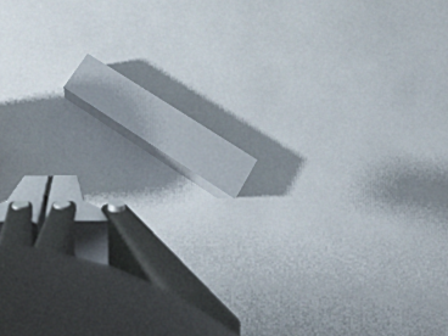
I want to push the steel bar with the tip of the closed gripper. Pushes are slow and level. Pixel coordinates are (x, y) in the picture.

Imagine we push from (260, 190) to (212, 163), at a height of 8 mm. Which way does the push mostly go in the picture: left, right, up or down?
left

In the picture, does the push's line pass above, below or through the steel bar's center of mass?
Through it

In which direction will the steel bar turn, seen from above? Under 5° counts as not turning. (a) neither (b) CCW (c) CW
a
